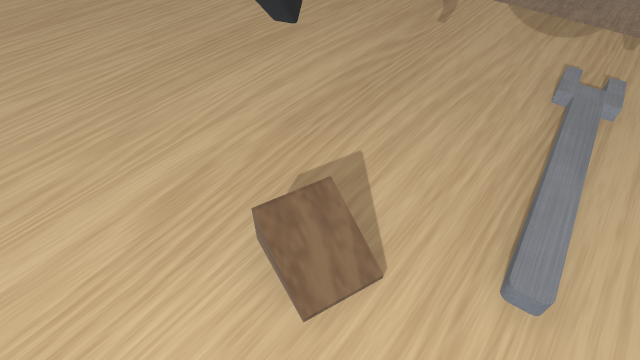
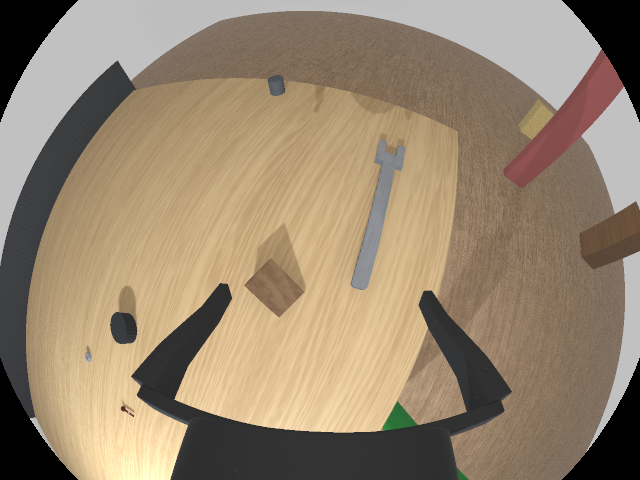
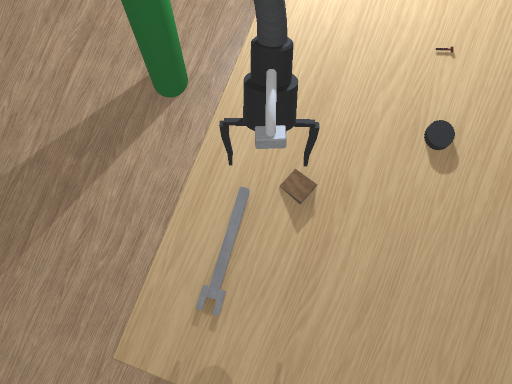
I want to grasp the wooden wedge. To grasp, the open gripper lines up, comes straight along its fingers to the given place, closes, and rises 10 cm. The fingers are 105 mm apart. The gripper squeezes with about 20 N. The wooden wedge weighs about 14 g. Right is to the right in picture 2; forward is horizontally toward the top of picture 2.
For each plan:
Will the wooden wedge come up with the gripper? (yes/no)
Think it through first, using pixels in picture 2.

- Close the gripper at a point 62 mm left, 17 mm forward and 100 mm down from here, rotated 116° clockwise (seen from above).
Open fingertips: (239, 327) and (290, 241)
Their height above the table: 15 mm
Way in: clear.
The fingers overlap it by 17 mm from their tips.
Width at the pads: 41 mm
Once gripped, the pads press on it about 5° from head-on.
Weight: about 14 g
Center of mass: (271, 285)
The pads can hold that.
Answer: yes
